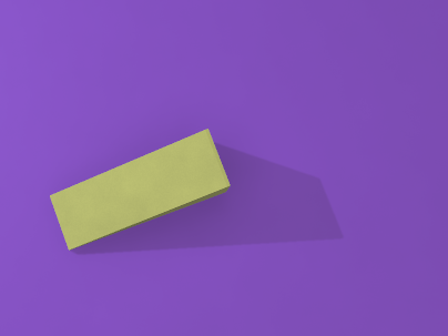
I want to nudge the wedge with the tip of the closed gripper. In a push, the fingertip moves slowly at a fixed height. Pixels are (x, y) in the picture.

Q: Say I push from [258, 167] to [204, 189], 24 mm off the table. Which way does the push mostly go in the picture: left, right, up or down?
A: left

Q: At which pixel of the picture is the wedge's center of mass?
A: [159, 183]

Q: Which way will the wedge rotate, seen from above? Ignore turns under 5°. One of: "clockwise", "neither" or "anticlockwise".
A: clockwise
